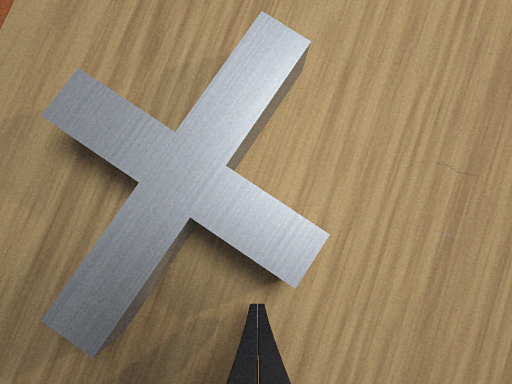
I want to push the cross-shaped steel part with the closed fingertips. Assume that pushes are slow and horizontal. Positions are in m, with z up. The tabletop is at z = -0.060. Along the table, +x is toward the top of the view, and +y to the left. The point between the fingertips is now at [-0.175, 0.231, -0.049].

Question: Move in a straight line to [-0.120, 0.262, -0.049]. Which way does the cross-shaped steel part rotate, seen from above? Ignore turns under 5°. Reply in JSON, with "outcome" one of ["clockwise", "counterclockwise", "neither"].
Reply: {"outcome": "neither"}

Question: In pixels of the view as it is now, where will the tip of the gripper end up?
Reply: [182, 170]
